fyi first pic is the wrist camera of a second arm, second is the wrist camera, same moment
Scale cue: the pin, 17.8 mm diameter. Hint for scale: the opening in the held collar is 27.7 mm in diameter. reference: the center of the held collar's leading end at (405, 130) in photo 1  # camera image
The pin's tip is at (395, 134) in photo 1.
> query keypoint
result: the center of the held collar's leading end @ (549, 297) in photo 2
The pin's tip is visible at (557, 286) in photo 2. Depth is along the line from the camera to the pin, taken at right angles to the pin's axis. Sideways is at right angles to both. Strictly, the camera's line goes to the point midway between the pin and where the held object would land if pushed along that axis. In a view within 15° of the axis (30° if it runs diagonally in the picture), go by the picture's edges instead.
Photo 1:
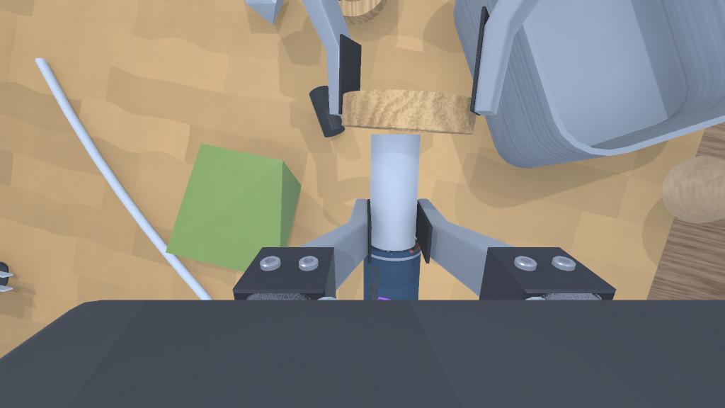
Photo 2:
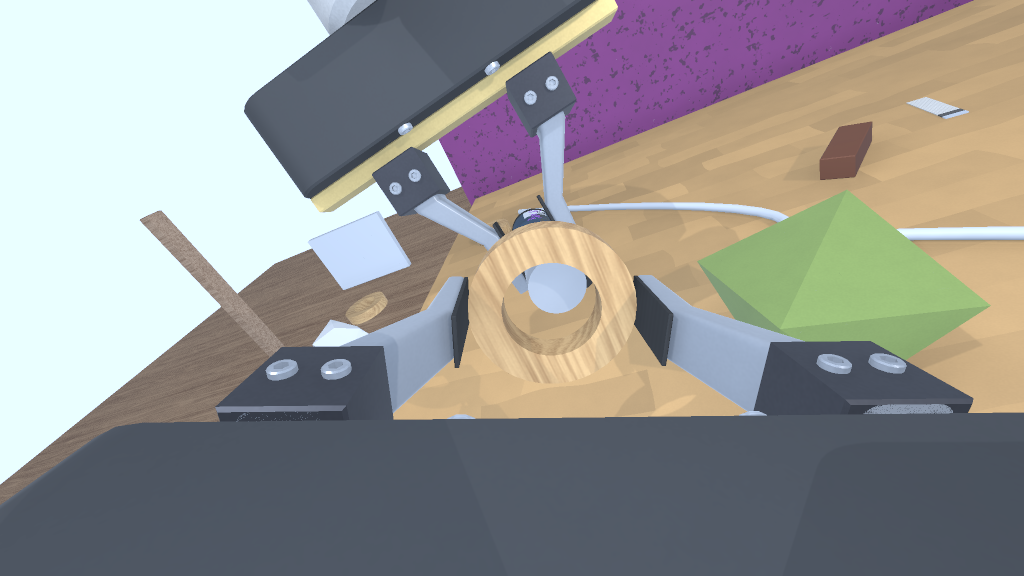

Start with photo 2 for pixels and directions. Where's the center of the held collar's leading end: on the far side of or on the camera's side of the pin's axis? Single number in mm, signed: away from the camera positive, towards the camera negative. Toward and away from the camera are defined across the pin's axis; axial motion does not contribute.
2.1
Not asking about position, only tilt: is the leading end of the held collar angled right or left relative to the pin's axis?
Right
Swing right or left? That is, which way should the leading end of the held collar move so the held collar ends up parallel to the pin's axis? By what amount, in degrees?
3° left
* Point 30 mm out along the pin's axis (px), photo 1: (398, 42)
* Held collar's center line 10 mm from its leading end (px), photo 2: (551, 310)
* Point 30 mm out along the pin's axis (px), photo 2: (574, 327)
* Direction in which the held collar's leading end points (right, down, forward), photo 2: [0.03, -0.34, 0.94]
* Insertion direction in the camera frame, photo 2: [-0.03, -0.33, 0.94]
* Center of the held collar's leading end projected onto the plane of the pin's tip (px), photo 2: (548, 296)
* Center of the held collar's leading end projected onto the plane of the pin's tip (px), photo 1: (405, 134)
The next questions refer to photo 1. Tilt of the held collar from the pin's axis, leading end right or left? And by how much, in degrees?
3° left
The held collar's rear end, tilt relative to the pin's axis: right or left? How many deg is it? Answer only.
3° right
